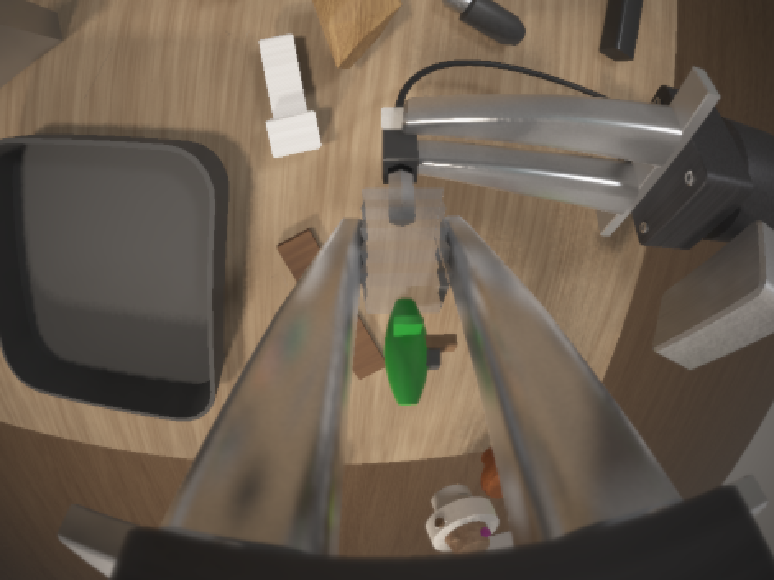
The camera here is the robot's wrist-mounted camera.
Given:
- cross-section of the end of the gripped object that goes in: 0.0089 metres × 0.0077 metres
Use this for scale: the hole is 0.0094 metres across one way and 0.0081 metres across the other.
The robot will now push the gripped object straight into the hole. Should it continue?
Yes. It's lined up and straight, so push it straight in.
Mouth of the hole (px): (400, 172)
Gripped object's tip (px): (400, 178)
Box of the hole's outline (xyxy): [387, 163, 413, 180]
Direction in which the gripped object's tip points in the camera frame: [-0.01, -0.89, 0.46]
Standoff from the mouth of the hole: 2 mm
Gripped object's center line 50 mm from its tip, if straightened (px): (405, 331)
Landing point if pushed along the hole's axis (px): (400, 172)
